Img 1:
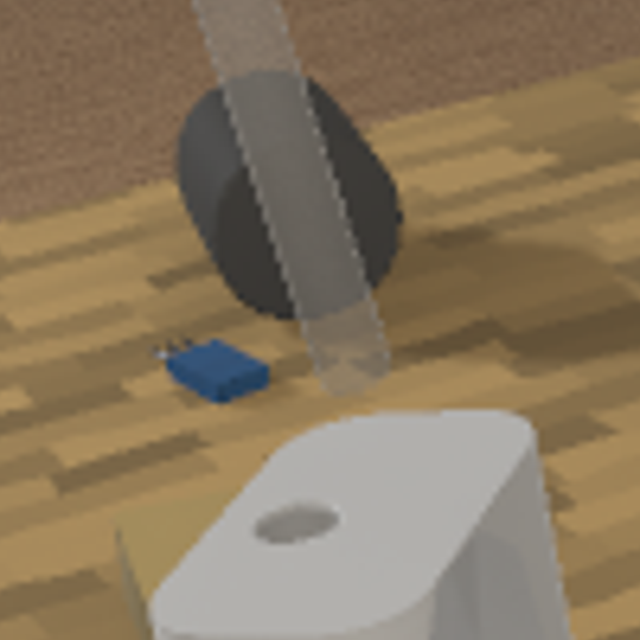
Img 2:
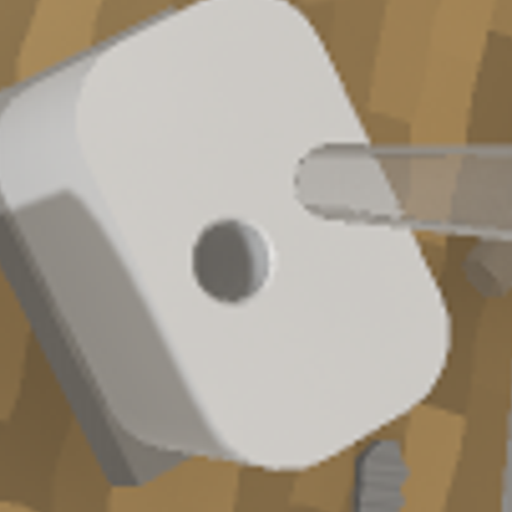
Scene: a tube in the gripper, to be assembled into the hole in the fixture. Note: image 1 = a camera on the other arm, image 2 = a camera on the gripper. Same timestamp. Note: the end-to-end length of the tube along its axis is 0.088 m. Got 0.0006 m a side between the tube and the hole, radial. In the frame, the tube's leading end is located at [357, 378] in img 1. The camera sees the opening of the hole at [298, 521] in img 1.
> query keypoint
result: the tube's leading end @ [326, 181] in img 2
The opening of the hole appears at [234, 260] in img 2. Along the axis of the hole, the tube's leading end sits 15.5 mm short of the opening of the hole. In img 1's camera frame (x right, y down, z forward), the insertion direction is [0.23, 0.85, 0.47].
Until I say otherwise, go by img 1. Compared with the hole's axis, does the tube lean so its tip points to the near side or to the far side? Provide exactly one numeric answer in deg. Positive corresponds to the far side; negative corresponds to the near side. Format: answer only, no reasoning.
+2
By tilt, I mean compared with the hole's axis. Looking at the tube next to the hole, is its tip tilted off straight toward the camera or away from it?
Its tip is tilted off away from the camera.
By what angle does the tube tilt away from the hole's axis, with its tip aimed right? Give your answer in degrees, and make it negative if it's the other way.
+5
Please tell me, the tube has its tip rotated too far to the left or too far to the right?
Too far to the right.
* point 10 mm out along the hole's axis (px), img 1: [280, 444]
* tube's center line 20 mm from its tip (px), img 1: [305, 217]
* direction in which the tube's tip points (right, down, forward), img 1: [0.32, 0.81, 0.49]
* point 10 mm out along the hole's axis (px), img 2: [263, 257]
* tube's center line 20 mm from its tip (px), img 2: [393, 185]
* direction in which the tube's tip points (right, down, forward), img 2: [-0.32, -0.05, 0.95]
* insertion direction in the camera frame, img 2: [-0.35, 0.04, 0.94]
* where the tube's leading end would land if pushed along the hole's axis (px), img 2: [278, 190]
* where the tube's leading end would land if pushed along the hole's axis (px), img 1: [384, 500]
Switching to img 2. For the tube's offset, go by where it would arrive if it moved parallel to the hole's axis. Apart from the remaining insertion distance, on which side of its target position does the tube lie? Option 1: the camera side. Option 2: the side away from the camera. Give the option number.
2
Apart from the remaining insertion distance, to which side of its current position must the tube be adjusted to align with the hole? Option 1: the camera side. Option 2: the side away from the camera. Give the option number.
1
